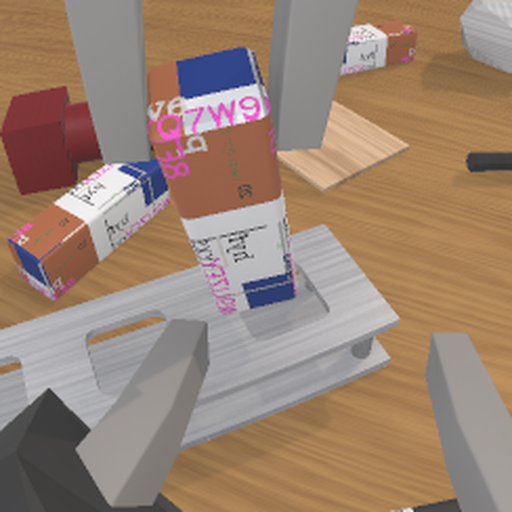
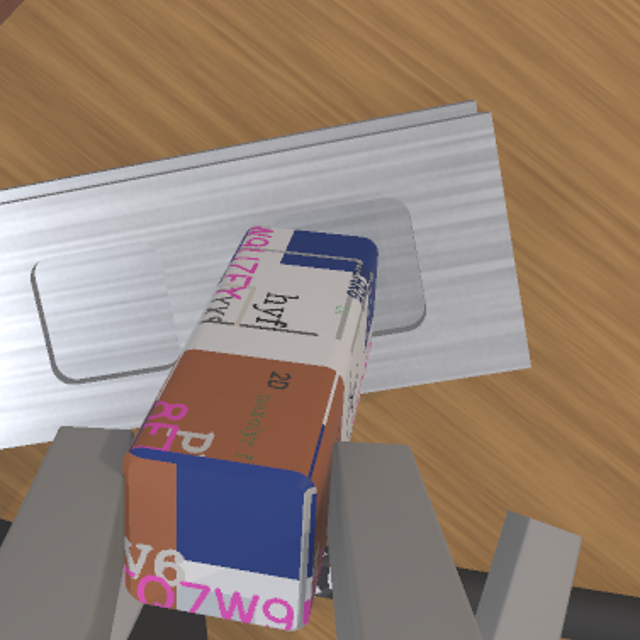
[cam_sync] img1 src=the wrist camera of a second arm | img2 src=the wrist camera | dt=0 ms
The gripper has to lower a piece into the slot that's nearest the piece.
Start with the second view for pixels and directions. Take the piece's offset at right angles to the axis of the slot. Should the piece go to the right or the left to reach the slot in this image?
The right

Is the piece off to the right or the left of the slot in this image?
The left

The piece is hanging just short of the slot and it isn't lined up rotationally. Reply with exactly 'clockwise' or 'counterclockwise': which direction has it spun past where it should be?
clockwise

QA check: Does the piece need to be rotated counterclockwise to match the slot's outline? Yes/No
Yes

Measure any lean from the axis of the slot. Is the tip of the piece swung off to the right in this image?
Yes.

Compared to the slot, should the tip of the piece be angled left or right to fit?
Left.

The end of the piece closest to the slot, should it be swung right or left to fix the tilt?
It should be swung left.

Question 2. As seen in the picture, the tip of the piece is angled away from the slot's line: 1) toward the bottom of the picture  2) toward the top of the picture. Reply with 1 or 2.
2

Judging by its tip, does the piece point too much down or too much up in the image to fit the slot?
up
